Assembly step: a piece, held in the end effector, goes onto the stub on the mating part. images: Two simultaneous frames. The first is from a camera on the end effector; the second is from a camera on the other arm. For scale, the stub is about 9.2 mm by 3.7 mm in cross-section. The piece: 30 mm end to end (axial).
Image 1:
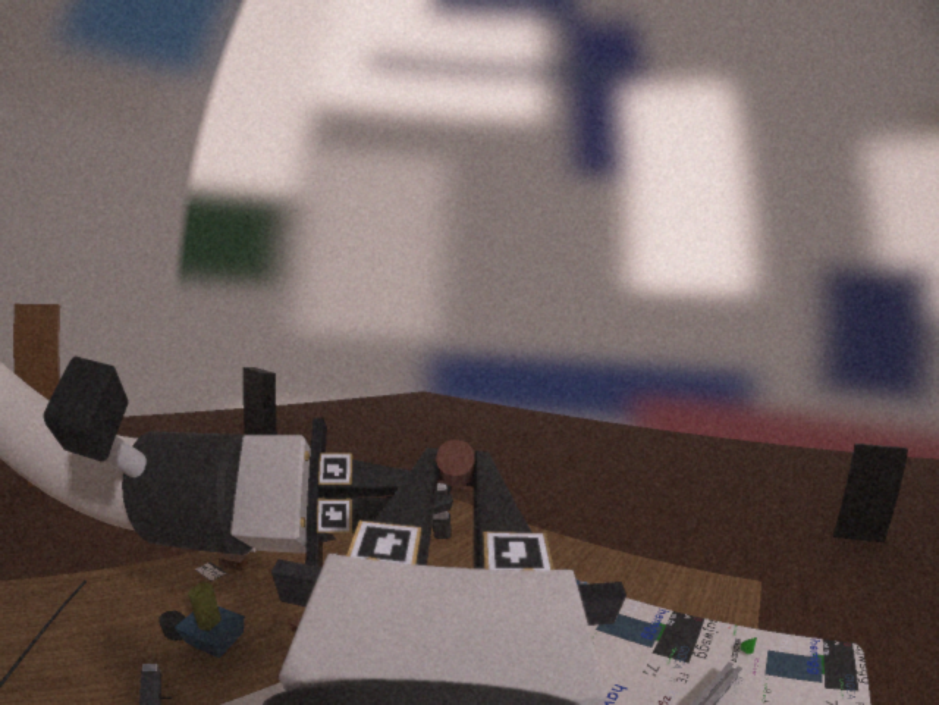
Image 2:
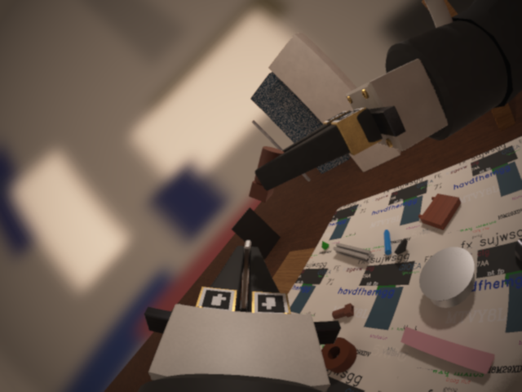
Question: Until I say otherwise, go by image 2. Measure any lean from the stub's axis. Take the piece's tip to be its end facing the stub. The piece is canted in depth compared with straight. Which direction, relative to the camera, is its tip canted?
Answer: Away from the camera
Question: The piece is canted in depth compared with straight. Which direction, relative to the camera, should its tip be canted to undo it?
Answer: Toward the camera
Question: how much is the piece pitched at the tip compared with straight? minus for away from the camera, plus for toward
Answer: -3.3°
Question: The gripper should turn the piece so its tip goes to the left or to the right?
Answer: So the tip goes to the right.
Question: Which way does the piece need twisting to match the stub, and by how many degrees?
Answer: Counterclockwise, 15.1°
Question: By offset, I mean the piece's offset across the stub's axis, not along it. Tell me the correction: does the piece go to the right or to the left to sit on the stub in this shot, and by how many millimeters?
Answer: To the left, 5.7 millimeters
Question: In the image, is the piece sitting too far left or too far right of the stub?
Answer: Right
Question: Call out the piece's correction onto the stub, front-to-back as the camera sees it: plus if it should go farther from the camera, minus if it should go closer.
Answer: -9.6 mm
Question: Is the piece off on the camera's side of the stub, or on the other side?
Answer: the other side
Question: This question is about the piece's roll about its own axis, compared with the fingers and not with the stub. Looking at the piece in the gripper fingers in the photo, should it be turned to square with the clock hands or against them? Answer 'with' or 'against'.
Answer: against
